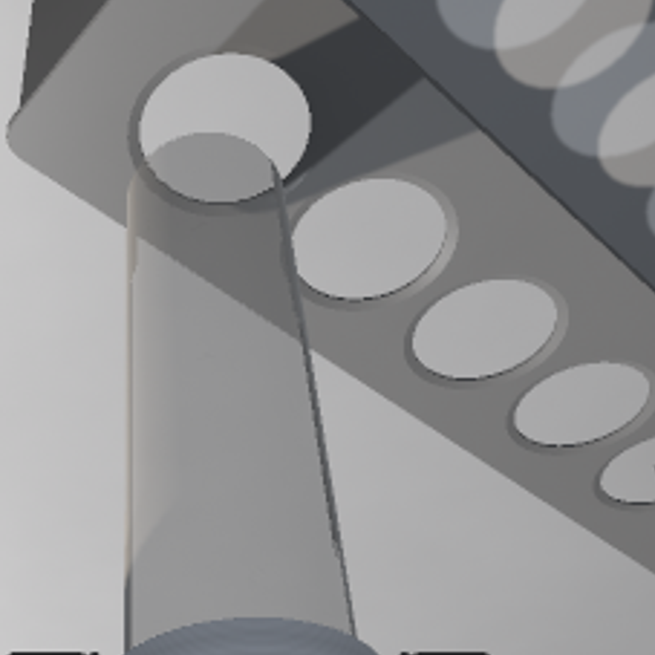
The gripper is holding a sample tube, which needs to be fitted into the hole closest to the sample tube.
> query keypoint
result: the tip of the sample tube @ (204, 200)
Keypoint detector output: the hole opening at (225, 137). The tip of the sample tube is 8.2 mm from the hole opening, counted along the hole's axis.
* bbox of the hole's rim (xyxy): [139, 56, 310, 207]
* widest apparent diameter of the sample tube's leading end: 142 px
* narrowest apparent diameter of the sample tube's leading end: 121 px
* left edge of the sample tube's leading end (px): (134, 207)
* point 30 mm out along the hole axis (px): (234, 256)
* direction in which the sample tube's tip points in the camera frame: [-0.01, -0.78, 0.63]
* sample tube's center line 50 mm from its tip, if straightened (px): (216, 429)
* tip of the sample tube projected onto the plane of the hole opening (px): (203, 170)
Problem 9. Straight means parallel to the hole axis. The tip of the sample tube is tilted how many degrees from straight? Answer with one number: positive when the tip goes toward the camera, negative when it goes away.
-3.2°
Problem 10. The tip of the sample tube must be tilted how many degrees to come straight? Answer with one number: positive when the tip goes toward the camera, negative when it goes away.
+3.2°
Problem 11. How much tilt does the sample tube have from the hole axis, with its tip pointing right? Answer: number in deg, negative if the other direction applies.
-0.9
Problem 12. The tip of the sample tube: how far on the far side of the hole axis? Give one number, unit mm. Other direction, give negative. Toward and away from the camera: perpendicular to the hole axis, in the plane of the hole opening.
6.2
